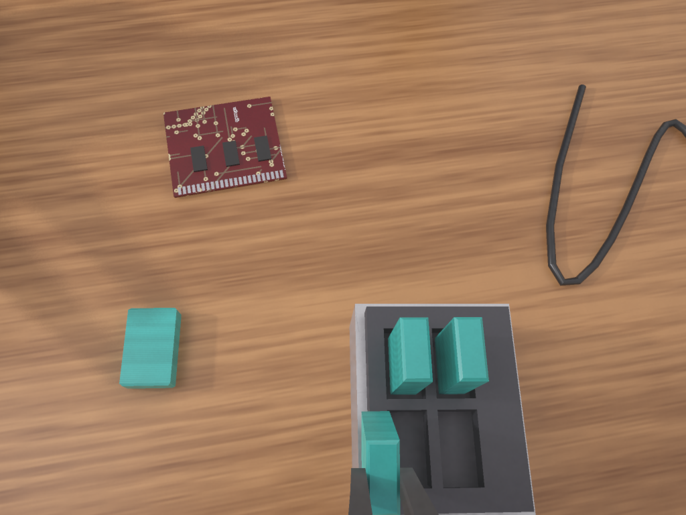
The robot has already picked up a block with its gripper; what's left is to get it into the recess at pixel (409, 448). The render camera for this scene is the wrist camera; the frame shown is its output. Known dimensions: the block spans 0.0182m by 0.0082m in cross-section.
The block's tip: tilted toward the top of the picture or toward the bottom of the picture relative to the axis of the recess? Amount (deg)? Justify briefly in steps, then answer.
Tip at [375, 441]
20 mm back along its center line: [380, 465]
If it were straight, that would be at [383, 438]
The difference has a component of 27.4 px toward the bottom of the picture
At about 4.08 px/mm, that's 27.4 / 4.08 = 6.7 mm
Its rear end leans asin(6.7 / 20) = 20° that way, so its tip points toward the top of the picture
=> Up, 20°
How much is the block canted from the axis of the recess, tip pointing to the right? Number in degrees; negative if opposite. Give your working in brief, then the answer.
Tip at [375, 441]
20 mm back along its center line: [380, 465]
If it were straight, that would be at [383, 438]
The difference has a component of 2.8 px to the left
At about 3.83 px/mm, that's 2.8 / 3.83 = 0.7 mm
Its rear end leans asin(0.7 / 20) = 2° that way, so its tip points to the right
=> 2
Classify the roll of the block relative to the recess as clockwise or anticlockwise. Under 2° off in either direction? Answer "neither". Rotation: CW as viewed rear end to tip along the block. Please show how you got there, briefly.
Across its tip, its midline runs from [364, 441] to [386, 441]
Matched to the recess, that would run from [364, 441] to [386, 441]
So it's rolled about 0°
=> neither
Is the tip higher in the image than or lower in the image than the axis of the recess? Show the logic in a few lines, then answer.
Tip at [375, 441], recess at [409, 448]
Gap along the axis ≈ 3.9 mm
Pushed straight in, it lands at [374, 442]
Its miss has a component of 6.1 px toward the top of the picture
Scale that way ≈ 3.51 px/mm
Offset = 6.1 / 3.51 = 1.7 mm
=> Higher
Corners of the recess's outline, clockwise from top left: [387, 410], [426, 409], [432, 488], [390, 489]
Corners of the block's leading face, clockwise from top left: [364, 413], [386, 413], [386, 470], [364, 470]
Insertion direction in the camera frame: [-0.05, 0.36, 0.93]
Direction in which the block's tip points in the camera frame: [-0.01, 0.03, 1.00]
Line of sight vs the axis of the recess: 9°
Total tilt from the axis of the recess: 20°
